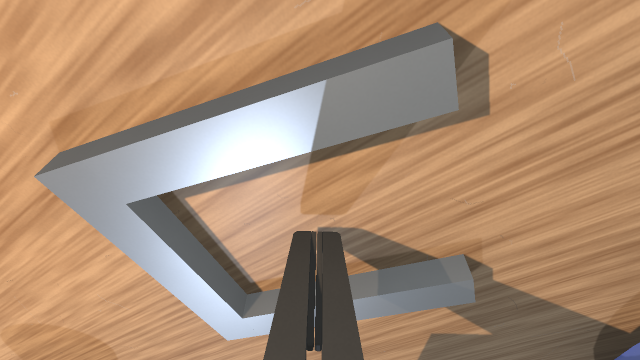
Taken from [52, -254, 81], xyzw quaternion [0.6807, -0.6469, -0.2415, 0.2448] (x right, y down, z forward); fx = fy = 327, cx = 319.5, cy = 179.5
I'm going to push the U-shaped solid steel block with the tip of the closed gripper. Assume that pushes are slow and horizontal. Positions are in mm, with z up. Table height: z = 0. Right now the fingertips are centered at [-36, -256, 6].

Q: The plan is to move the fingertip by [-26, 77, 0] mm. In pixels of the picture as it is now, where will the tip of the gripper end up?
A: [119, 270]

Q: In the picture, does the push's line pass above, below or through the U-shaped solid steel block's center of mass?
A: Through it

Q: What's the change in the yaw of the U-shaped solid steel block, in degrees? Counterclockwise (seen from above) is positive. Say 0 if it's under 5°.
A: 0

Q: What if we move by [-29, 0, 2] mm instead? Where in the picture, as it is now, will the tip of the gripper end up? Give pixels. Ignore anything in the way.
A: [313, 285]

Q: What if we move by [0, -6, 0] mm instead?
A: [333, 235]
